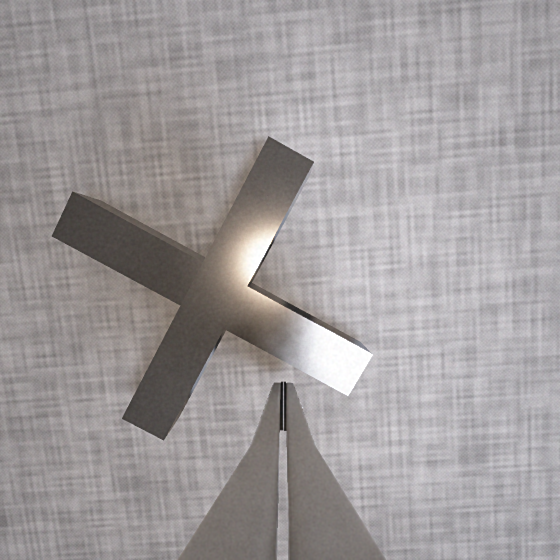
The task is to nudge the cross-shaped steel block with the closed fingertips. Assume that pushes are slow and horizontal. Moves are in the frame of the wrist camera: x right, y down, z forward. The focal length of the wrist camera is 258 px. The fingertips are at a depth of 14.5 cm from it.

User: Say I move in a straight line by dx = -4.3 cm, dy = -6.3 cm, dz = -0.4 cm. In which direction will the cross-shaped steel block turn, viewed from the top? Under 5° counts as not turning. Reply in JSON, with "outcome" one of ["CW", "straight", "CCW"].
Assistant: {"outcome": "straight"}

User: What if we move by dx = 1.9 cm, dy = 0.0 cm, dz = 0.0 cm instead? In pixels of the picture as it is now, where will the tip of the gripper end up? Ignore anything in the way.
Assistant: (317, 386)

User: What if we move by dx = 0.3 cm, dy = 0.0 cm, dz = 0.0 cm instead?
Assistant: (287, 386)

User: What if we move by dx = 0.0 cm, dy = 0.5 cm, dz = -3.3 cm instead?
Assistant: (284, 429)

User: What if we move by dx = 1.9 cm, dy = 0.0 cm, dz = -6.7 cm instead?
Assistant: (349, 478)
